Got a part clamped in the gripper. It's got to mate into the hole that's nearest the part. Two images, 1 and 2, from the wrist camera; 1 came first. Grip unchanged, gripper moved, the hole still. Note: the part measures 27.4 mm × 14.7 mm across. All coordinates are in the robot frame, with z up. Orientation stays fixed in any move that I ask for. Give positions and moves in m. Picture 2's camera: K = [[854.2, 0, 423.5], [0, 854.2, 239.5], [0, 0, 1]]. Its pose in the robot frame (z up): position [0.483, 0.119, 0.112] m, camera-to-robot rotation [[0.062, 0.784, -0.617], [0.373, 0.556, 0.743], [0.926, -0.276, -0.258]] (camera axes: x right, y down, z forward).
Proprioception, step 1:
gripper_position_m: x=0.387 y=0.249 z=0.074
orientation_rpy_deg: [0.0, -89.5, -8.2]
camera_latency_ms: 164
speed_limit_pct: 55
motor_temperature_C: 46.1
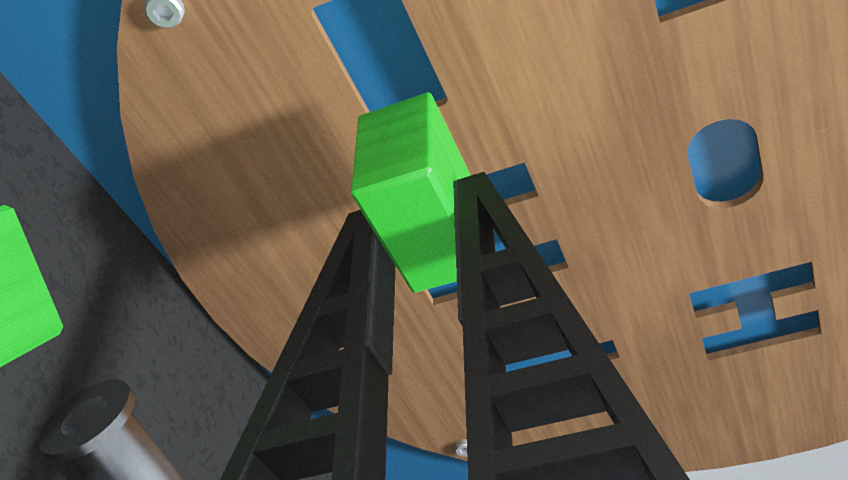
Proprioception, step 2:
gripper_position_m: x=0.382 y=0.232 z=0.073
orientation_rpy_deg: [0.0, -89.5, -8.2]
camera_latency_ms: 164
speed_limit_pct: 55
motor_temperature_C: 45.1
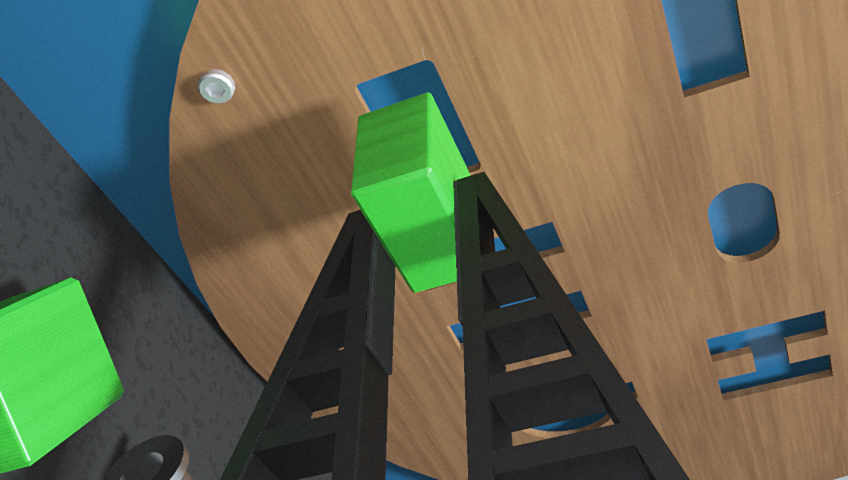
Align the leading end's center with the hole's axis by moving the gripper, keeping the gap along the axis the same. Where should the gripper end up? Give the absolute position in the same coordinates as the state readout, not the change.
x=0.382 y=0.232 z=0.073
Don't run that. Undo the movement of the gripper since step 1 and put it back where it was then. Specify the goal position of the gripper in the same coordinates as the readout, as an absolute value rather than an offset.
x=0.387 y=0.249 z=0.074
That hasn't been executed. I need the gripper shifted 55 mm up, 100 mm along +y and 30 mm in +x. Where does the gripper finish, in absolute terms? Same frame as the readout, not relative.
x=0.412 y=0.332 z=0.128
